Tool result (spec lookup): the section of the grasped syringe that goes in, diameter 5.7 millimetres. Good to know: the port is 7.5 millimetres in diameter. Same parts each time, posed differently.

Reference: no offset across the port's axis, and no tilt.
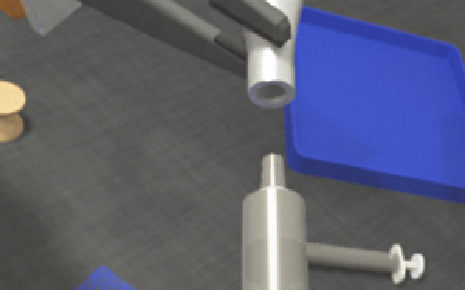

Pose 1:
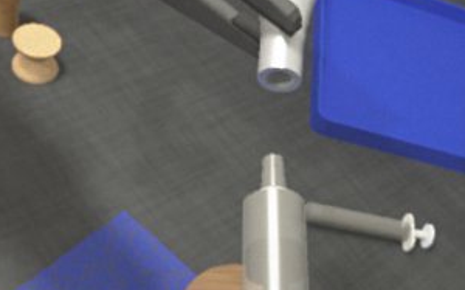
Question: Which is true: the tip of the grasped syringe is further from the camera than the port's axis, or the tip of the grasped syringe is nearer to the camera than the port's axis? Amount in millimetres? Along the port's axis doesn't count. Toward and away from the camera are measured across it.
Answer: 9.7 mm nearer
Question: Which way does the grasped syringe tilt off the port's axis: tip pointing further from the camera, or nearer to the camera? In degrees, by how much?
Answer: 4° further
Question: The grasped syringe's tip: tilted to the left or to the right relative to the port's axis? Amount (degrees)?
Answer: 5° left
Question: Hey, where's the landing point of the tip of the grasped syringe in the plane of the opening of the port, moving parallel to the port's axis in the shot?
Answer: (281, 57)

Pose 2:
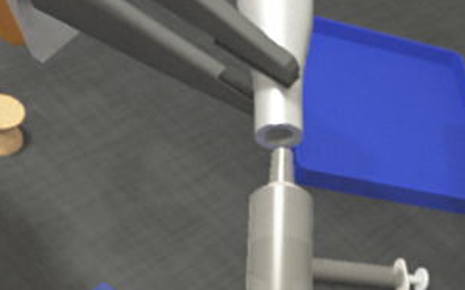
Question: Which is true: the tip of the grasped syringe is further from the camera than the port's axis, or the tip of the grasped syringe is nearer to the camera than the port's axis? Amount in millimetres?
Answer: 3.0 mm nearer
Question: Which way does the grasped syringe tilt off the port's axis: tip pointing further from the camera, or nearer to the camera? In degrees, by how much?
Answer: 3° nearer
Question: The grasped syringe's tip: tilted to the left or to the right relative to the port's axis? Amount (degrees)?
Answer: 3° right
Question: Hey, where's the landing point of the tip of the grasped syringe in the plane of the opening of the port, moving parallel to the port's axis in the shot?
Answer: (281, 129)

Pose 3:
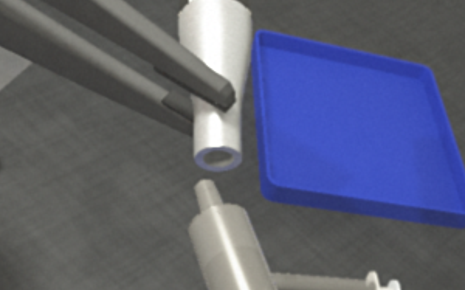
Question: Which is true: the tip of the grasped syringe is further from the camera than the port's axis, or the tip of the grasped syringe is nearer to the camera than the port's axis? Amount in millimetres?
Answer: 0.3 mm nearer
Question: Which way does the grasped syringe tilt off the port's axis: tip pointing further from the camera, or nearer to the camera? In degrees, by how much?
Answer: 9° further
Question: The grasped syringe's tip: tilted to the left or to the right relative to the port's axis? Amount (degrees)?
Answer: 15° left
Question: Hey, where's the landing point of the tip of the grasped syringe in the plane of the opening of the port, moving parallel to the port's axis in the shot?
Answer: (204, 158)

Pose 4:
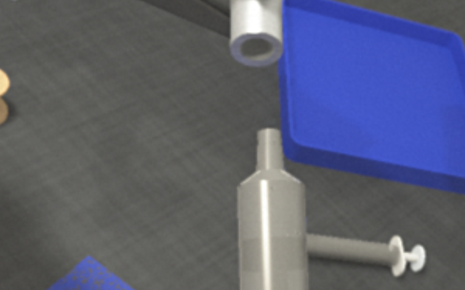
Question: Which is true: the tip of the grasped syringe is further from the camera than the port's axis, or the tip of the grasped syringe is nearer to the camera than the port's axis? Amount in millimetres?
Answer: 3.4 mm further
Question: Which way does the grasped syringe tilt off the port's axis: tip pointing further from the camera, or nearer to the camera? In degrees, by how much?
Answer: 19° nearer
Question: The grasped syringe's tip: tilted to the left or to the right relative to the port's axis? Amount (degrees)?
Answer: 1° left
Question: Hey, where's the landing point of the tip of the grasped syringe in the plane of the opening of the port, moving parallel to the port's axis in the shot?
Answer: (267, 59)

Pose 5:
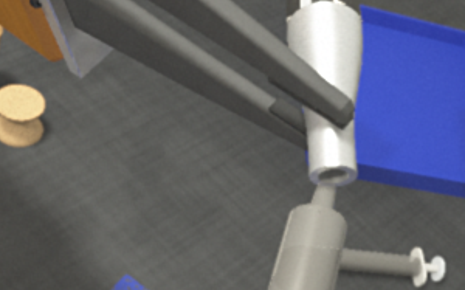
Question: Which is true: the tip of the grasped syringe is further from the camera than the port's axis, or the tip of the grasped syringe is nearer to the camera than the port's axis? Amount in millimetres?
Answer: 3.2 mm further
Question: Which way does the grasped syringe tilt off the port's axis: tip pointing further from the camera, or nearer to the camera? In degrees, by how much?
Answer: 16° further
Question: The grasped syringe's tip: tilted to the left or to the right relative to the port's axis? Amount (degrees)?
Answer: 13° right
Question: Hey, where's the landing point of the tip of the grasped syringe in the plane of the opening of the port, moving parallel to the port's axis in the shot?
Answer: (326, 182)

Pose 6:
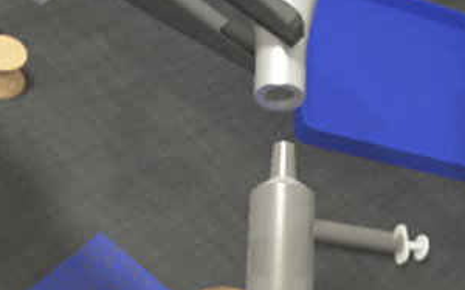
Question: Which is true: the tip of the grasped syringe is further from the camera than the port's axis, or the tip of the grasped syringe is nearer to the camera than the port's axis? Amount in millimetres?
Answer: 3.2 mm further
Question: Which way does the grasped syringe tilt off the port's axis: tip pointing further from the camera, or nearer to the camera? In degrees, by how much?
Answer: 4° nearer
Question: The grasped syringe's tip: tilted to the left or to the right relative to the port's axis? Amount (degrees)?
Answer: 0°
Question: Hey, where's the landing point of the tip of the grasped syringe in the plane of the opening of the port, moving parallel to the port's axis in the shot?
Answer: (285, 105)

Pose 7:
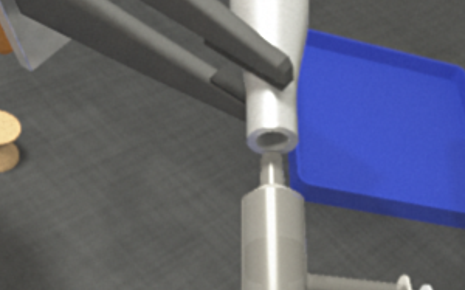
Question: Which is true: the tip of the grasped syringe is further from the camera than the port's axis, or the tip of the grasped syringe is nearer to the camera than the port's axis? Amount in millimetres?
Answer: 5.9 mm further
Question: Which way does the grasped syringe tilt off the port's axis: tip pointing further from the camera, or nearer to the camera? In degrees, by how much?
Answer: 3° nearer
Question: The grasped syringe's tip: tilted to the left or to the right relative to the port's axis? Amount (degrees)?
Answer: 0°
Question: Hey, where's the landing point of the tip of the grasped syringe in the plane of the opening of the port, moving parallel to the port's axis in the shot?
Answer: (271, 156)
